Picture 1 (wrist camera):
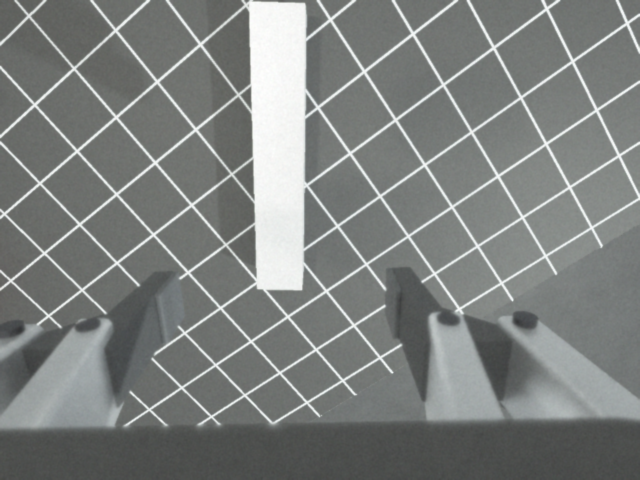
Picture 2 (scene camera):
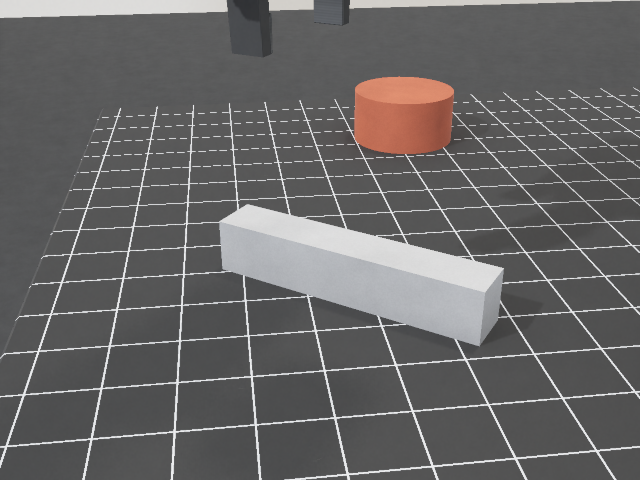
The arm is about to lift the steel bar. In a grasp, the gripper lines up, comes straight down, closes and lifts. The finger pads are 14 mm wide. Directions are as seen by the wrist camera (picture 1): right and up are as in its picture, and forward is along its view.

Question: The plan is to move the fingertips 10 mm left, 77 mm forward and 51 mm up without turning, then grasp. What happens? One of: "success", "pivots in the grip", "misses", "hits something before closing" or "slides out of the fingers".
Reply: misses

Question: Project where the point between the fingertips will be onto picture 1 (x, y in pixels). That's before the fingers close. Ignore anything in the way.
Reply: (275, 162)

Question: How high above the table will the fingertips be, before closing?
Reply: 28 mm

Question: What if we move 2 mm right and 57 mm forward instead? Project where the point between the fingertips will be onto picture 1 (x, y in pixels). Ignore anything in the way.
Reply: (300, 274)

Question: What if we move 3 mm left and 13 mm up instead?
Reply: (272, 247)

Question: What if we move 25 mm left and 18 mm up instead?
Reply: (193, 228)

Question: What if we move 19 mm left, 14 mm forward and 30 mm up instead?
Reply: (228, 190)
